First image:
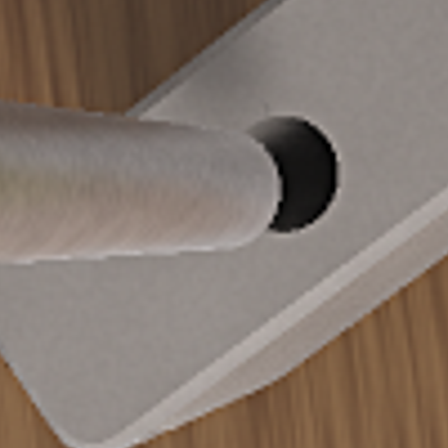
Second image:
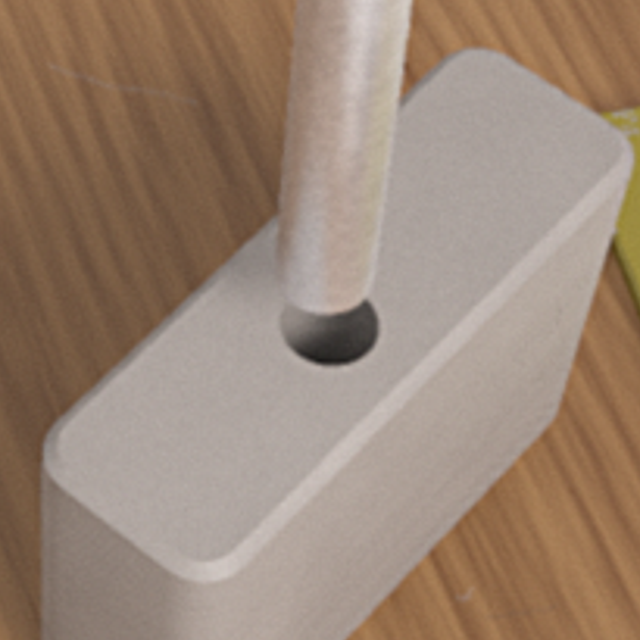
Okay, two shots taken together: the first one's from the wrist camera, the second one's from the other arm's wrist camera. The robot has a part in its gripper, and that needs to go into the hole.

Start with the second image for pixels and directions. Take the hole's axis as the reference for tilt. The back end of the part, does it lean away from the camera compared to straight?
Yes
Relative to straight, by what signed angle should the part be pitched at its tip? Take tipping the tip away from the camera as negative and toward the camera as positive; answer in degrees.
-2°
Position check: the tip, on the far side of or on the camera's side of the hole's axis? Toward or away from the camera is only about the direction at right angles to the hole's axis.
Camera's side
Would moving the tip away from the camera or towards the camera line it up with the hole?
Away
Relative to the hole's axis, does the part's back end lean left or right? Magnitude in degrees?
2° left
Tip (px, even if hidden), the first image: (225, 189)
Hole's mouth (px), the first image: (282, 173)
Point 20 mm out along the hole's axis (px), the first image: (214, 178)
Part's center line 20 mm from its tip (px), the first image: (141, 186)
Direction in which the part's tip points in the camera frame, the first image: [0.28, 0.01, 0.96]
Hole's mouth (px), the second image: (329, 324)
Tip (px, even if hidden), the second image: (323, 277)
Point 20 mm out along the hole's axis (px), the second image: (348, 212)
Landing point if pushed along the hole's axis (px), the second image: (314, 336)
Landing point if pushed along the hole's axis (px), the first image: (261, 186)
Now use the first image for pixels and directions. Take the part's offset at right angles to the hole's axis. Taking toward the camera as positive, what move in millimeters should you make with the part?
2.0 mm
